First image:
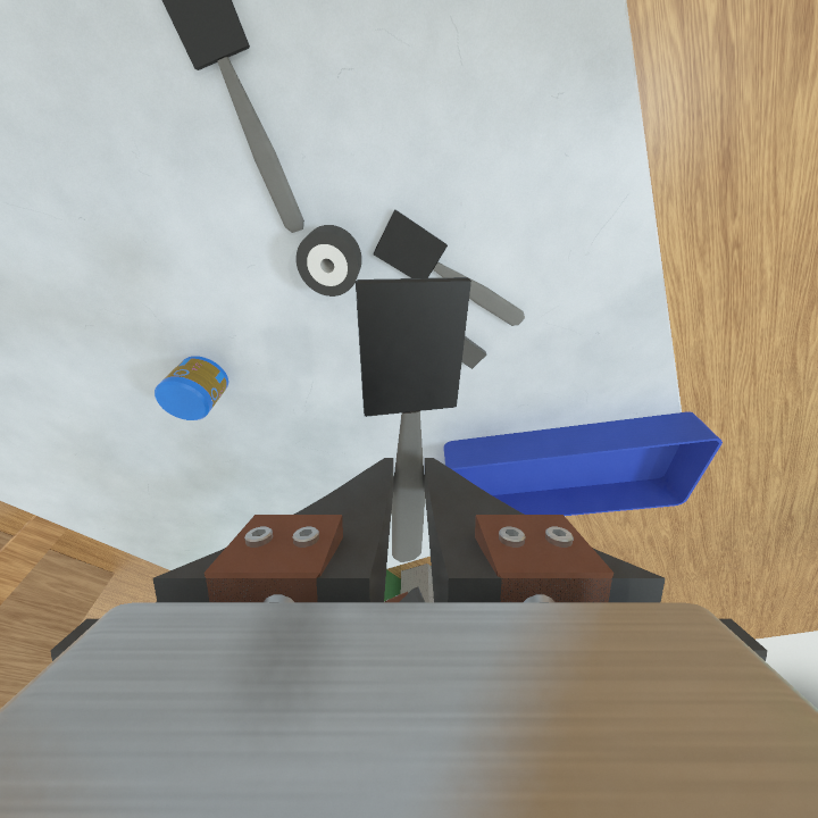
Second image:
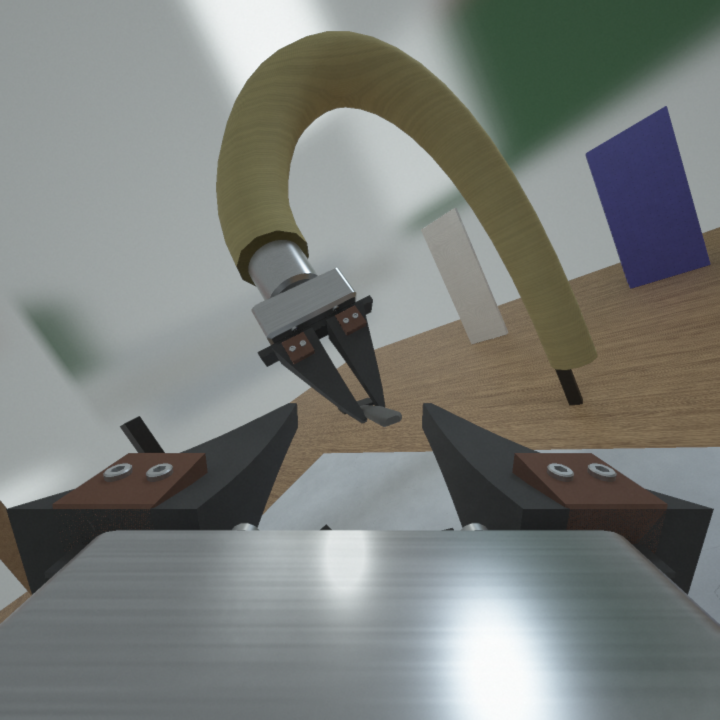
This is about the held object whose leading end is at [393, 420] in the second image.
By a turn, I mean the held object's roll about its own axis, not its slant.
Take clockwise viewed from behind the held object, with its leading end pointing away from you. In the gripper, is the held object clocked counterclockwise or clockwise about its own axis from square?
counterclockwise
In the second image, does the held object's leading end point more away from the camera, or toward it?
toward
